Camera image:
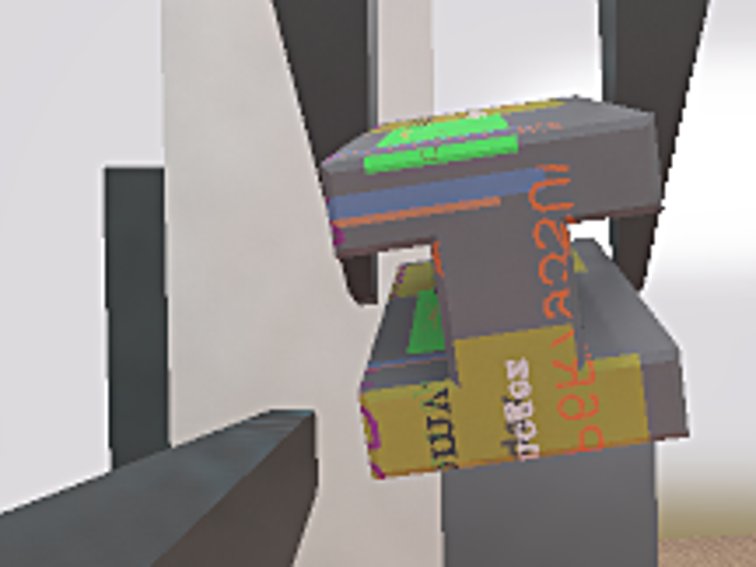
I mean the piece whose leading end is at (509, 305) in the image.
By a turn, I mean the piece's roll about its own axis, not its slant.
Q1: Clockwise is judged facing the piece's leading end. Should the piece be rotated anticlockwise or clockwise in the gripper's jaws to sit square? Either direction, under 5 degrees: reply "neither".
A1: Clockwise
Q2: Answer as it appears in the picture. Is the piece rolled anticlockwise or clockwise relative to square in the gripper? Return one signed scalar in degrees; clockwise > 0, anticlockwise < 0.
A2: -7
